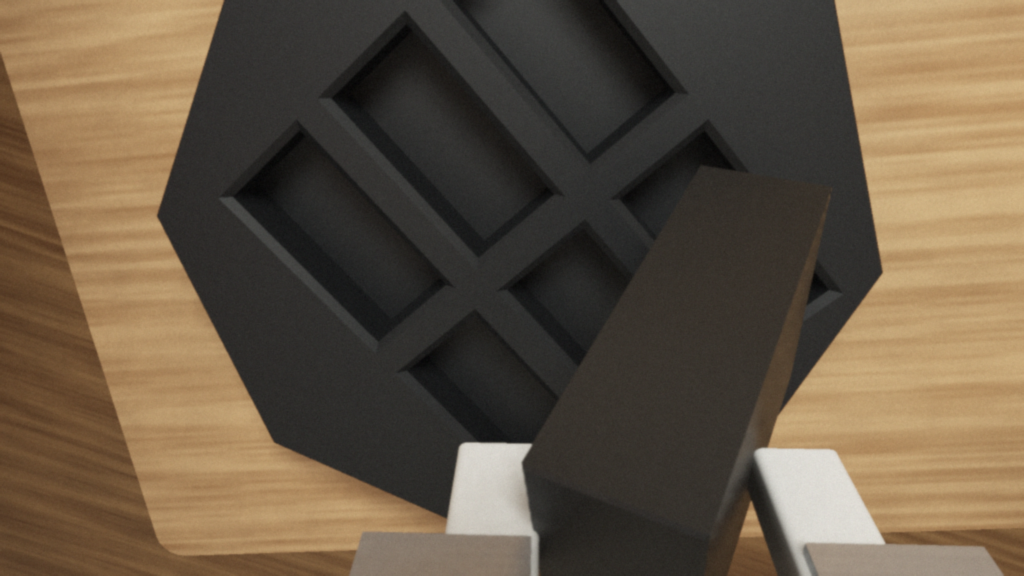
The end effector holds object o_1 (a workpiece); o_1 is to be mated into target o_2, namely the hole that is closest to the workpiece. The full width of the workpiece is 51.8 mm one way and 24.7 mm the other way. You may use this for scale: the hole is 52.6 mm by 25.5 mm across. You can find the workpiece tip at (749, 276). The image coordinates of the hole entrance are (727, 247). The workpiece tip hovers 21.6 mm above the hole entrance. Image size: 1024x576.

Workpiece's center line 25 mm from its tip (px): (717, 353)
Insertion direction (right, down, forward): [0.06, -0.34, 0.94]
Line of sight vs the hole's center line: 21 deg
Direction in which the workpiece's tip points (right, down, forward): [0.47, -0.61, 0.64]
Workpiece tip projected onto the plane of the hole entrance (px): (727, 247)
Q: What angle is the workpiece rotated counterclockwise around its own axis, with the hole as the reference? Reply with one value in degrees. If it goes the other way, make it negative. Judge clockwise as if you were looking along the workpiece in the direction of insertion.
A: -41
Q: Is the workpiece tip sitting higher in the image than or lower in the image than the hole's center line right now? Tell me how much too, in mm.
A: 0.1 mm lower
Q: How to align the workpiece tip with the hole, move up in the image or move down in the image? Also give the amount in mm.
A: 0.1 mm up
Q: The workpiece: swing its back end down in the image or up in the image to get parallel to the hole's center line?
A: Up
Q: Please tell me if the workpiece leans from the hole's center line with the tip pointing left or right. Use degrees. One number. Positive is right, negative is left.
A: +25
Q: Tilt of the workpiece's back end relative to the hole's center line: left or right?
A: Left
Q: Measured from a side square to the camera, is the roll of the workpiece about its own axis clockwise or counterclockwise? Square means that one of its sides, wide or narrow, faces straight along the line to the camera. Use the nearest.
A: Counterclockwise
